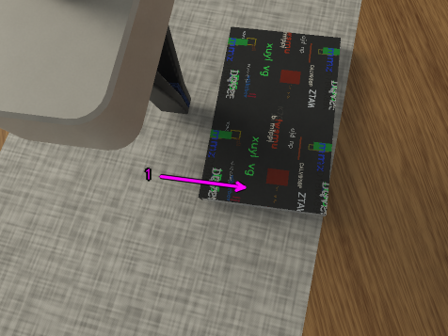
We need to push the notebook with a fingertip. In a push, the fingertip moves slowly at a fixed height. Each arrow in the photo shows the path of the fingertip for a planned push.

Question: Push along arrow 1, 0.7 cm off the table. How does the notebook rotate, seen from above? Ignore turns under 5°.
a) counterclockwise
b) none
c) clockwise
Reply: a
